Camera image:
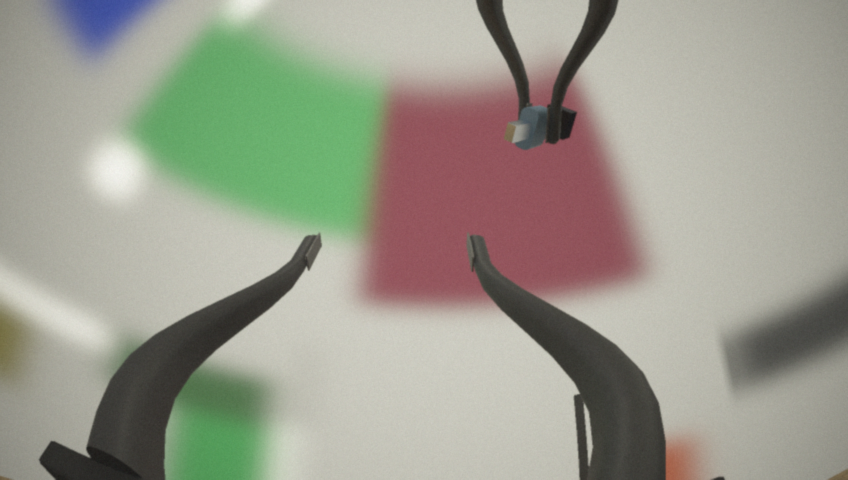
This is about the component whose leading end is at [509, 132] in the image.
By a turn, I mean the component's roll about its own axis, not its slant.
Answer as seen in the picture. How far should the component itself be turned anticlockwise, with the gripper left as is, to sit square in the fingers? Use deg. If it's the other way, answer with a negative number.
10.9
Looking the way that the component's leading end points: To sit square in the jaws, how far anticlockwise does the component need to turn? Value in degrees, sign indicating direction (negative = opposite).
-10.9
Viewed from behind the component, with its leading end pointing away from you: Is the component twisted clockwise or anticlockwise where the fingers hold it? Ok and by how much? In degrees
anticlockwise, 10.9°
